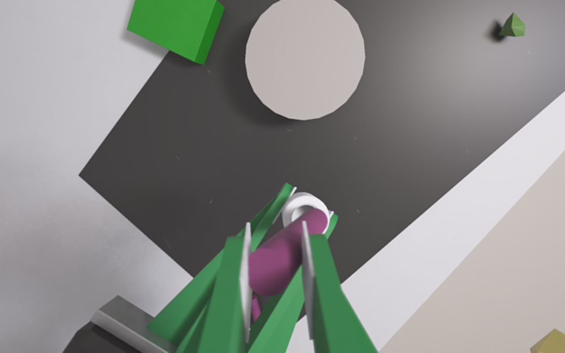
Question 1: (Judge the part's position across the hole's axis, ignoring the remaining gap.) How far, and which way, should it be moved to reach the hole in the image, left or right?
3 mm left
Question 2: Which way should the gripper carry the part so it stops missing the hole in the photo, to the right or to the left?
It should carry it to the left.
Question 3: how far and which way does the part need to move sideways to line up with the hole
3 mm left
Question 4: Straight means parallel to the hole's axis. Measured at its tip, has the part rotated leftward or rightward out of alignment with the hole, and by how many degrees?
Rightward, 16.8°
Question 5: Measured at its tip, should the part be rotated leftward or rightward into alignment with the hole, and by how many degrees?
Leftward, 16.8°
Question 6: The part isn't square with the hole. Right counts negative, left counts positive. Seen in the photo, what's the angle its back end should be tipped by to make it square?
-16.8°
